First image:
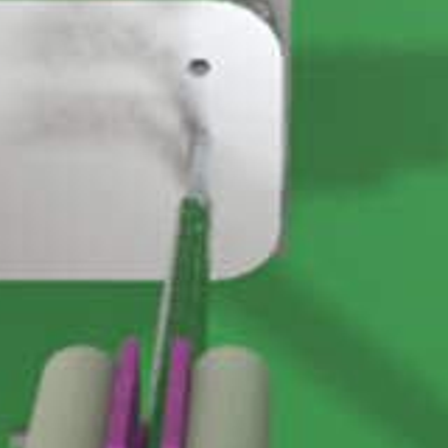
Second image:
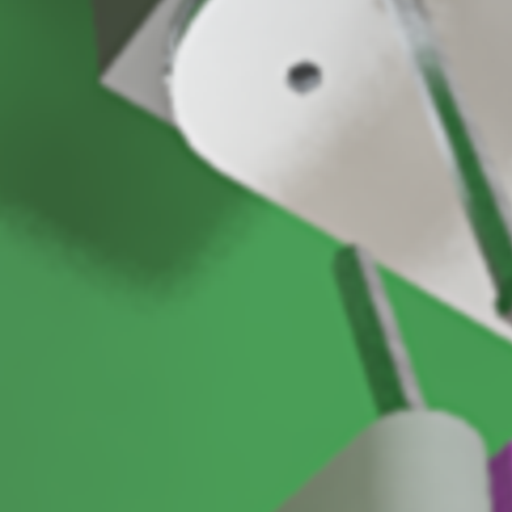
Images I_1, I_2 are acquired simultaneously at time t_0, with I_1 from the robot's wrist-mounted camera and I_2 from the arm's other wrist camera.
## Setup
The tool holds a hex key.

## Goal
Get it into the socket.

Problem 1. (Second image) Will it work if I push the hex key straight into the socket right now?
Yes. It's lined up and straight, so slide it straight in.
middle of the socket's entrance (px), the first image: (199, 67)
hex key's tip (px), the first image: (189, 205)
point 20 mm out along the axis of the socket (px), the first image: (192, 170)
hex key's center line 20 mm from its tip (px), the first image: (172, 339)
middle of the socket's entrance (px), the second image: (303, 77)
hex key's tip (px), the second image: (350, 259)
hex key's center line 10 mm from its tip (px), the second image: (379, 343)
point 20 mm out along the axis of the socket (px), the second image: (340, 205)
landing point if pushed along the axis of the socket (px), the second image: (300, 82)
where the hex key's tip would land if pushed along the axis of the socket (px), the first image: (199, 64)

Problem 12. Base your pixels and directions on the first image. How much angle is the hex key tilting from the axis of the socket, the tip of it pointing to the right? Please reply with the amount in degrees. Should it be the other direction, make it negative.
+2

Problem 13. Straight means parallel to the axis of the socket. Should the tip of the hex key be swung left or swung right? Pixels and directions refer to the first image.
It should be swung left.
